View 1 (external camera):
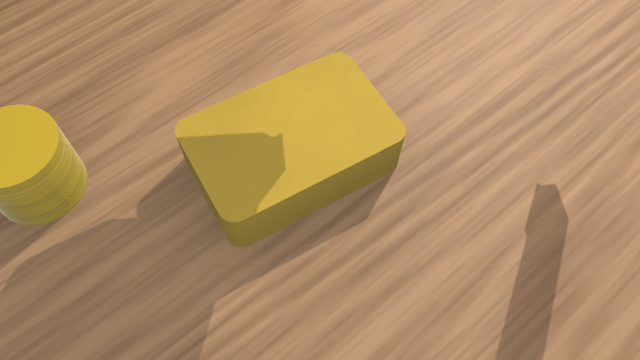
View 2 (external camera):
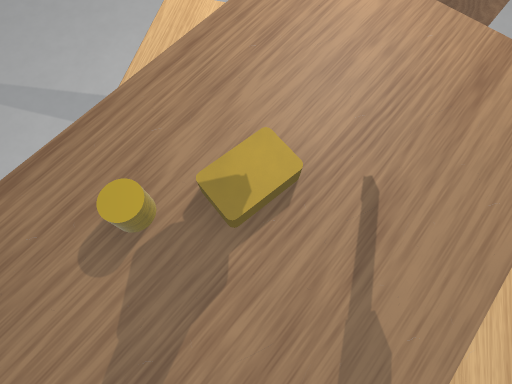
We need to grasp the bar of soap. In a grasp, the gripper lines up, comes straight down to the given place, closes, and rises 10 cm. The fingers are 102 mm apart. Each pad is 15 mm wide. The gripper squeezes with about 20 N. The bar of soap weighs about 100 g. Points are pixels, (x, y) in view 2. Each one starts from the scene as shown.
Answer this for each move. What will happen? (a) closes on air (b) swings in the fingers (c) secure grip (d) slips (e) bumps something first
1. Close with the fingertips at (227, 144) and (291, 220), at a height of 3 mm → c
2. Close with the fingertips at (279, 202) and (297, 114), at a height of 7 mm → d
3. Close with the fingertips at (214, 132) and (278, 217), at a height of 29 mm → a
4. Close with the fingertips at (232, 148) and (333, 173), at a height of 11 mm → d
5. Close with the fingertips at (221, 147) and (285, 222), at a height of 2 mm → c
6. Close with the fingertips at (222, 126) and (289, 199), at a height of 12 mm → c
